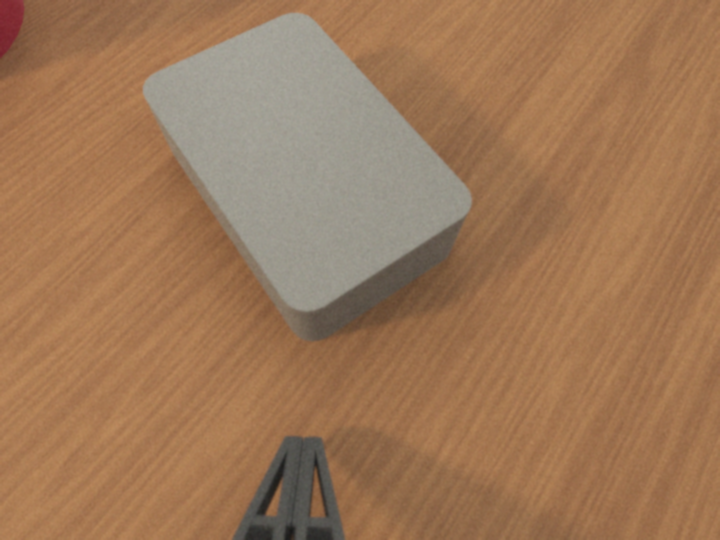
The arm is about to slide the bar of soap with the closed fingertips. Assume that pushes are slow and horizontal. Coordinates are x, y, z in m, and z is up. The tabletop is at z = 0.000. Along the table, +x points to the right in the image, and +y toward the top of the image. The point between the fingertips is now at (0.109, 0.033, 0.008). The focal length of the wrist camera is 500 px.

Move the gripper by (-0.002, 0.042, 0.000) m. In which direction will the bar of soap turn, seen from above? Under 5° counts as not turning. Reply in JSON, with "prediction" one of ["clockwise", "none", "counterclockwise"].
{"prediction": "none"}

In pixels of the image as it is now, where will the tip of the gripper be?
(302, 287)

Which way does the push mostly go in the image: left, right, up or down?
up

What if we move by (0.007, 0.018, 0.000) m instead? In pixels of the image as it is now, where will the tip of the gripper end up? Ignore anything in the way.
(333, 371)

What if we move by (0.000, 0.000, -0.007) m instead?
(305, 446)
